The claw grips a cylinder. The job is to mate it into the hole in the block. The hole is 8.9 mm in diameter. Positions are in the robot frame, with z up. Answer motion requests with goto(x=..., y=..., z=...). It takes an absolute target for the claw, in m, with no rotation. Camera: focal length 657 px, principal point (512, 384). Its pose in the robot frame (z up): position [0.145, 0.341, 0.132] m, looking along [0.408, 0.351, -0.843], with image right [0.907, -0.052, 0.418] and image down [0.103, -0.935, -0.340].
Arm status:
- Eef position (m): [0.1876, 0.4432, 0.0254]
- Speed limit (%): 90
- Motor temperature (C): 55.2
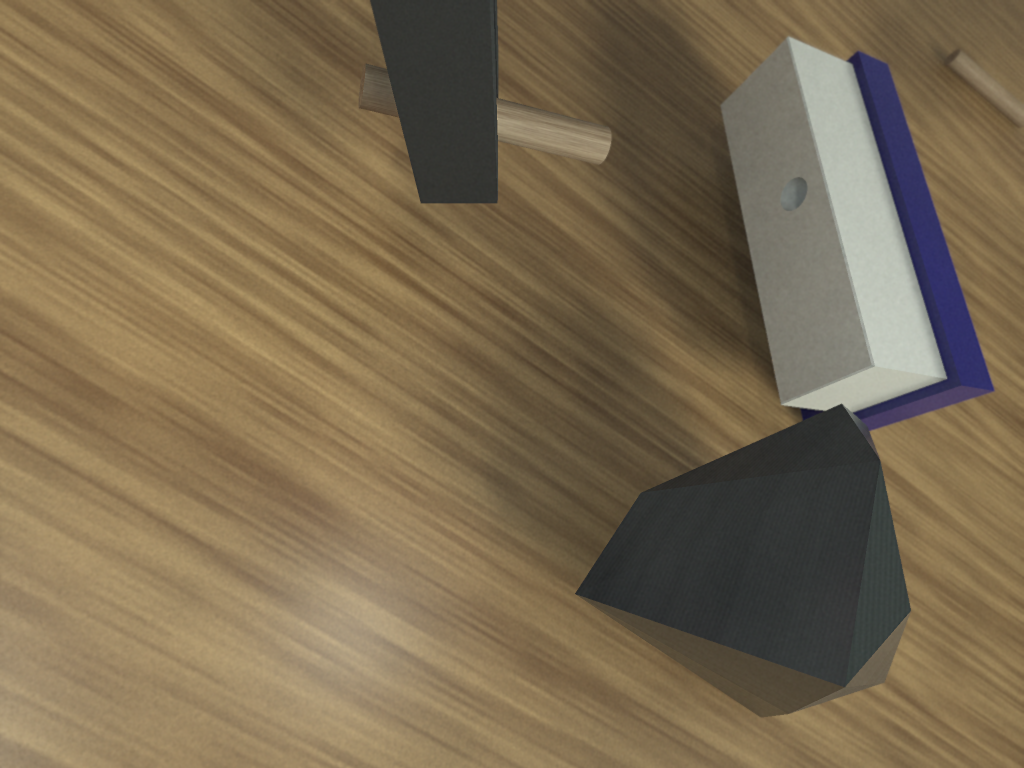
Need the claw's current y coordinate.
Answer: 0.4432

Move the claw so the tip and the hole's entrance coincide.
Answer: goto(x=0.2473, y=0.4458, z=0.0255)
